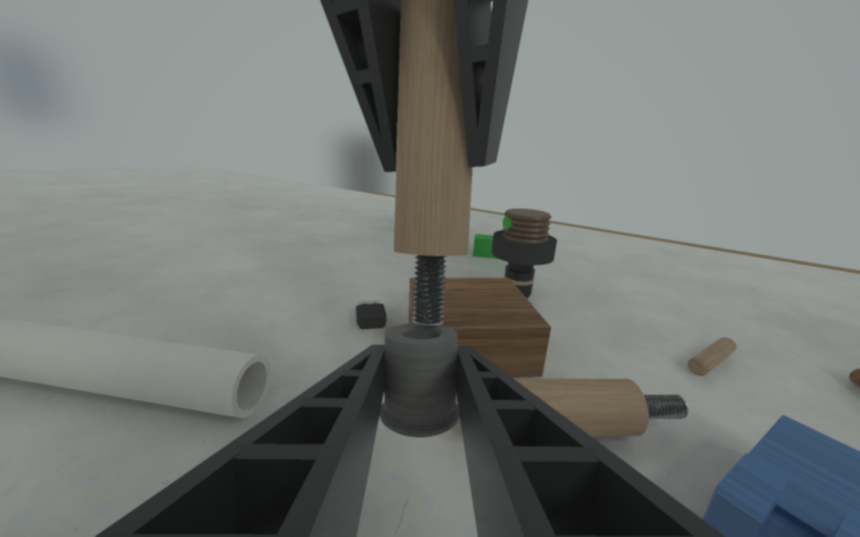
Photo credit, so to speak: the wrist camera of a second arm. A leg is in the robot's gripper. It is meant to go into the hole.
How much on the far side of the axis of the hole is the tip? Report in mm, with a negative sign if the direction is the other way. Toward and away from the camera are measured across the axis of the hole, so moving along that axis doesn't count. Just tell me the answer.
5.1

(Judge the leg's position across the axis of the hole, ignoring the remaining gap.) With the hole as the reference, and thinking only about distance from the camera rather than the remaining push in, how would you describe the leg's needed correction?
Closer to the camera

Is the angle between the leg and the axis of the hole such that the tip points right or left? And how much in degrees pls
1° left
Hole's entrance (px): x=421, y=332
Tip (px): x=428, y=322
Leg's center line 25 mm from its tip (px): x=431, y=242
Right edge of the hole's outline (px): x=440, y=333
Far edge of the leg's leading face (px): x=427, y=318
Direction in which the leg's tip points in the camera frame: [-0.04, 0.99, 0.12]
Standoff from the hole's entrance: 1.8 mm
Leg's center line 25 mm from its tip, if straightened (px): x=429, y=242
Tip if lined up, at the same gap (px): x=421, y=326
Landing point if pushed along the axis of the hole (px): x=427, y=328
